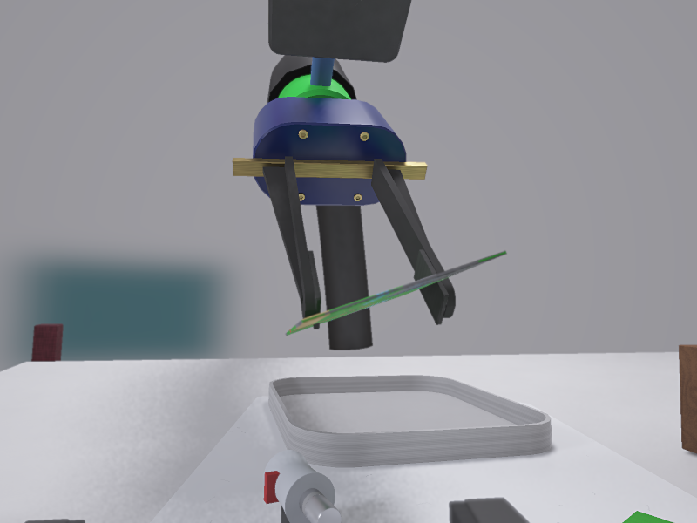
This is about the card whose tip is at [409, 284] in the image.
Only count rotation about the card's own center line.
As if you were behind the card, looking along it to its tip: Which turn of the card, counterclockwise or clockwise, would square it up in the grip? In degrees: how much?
counterclockwise, 17°
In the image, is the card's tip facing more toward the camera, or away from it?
toward
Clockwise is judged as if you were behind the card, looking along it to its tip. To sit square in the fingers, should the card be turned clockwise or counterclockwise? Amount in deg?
counterclockwise, 17°
